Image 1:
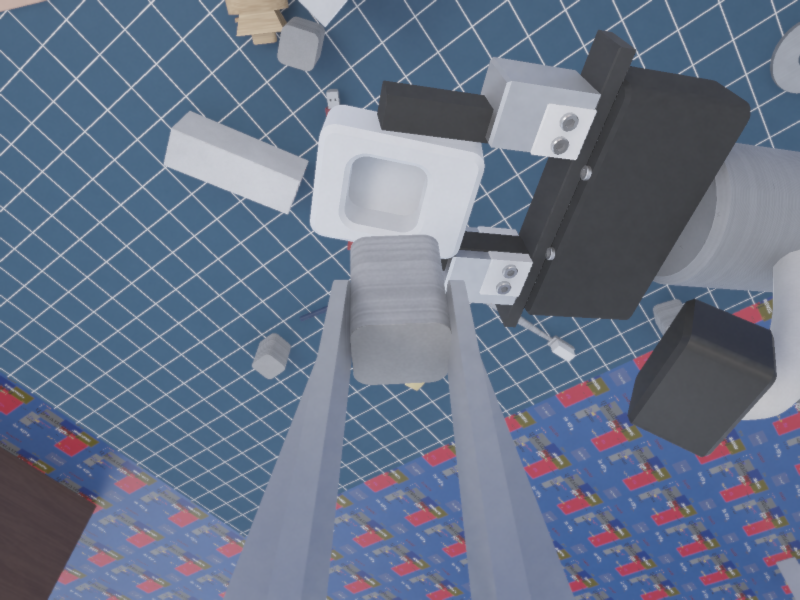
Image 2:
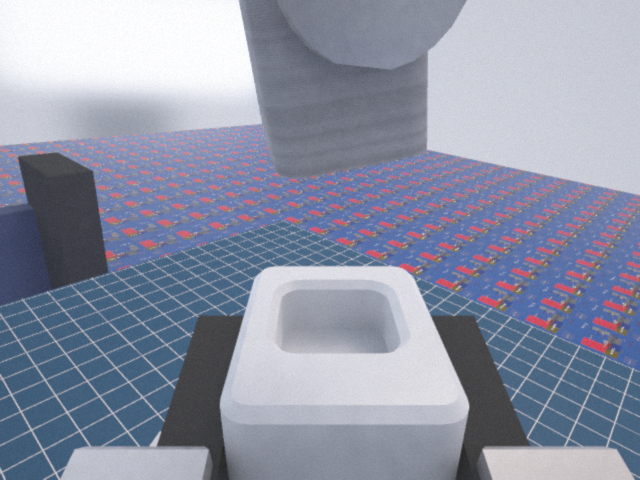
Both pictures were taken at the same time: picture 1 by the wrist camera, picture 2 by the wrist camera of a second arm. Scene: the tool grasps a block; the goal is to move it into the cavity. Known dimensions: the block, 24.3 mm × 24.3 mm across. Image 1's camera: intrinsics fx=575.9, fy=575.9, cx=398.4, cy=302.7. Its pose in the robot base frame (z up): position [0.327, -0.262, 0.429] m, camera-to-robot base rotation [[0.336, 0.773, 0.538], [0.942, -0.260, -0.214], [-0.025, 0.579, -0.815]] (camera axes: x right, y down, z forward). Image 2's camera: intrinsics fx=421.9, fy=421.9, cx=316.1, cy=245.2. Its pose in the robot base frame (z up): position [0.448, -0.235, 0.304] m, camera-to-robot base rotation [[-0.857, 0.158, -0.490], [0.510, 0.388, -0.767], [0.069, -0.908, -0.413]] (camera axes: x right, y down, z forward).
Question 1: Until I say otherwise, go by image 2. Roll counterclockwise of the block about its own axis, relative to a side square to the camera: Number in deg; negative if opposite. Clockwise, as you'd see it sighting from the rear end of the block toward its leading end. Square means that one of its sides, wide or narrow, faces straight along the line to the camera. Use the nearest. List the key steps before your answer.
Across its leading end, its midline runs from [270, 157] to [407, 131]
Square to the camera, that would run from [270, 152] to [411, 135]
So it's rolled about 13° counterclockwise
So: 13
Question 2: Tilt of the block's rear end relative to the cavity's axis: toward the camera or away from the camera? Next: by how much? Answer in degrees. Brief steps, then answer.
If it were straight, the block would be seen about 80° from end-on
It's seen about 72° from end-on
Its rear end leans 80 - 72 = 8° toward the camera, so its leading end points away from the camera
So: Toward, 8°
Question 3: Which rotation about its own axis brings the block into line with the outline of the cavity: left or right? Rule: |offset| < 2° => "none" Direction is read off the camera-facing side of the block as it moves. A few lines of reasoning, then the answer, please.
Across its leading end, its midline runs from [270, 157] to [407, 131]
Matched to the cavity, that would run from [270, 153] to [411, 135]
So it's rolled about 11° right
So: Left
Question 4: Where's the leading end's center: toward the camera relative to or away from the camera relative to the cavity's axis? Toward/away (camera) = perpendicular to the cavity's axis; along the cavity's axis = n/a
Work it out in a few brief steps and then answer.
Image 2: leading end at [340, 144], cavity at [336, 311]
Image 1: leading end at [394, 267], cavity at [384, 198]
Let g be the gap along the axis, d the offset away from image 2's camera, and s the offset to the right in image 2
s ≈ 0.0 mm
In image 2 it looks 28.4 mm out along the axis: 0.84 g + 0.54 d = 28.4
In image 1 it looks 5.6 mm across the axis (right is positive): -0.99 d + 0.11 s = 5.6
Solving: g = 37.4 mm, d = -5.7 mm
So: Toward
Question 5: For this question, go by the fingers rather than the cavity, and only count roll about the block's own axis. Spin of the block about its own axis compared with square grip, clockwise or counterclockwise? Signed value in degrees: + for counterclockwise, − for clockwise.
0
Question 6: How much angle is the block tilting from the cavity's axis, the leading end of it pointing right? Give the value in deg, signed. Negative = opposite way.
7
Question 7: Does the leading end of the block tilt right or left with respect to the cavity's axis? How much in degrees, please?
Right, 7°
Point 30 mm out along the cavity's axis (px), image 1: [377, 248]
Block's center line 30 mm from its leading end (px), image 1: [400, 351]
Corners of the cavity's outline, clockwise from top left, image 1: [352, 155], [431, 171], [414, 237], [341, 223]
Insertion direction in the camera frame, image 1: [0.05, -0.63, 0.77]
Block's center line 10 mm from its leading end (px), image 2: [333, 83]
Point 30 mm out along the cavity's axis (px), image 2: [339, 177]
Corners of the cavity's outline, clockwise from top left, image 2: [282, 283], [385, 283], [406, 347], [272, 347]
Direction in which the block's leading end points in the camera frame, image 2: [0.13, 0.85, 0.51]
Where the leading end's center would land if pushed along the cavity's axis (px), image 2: [336, 326]
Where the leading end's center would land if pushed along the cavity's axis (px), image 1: [401, 202]
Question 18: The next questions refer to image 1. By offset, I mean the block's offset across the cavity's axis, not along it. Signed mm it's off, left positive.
-5.6 mm
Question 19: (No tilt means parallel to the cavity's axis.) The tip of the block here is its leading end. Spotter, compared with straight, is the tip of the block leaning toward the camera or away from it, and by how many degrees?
Toward the camera, 8°
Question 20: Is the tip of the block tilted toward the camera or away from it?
toward
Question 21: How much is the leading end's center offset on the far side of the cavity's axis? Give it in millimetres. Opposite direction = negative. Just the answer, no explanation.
0.7
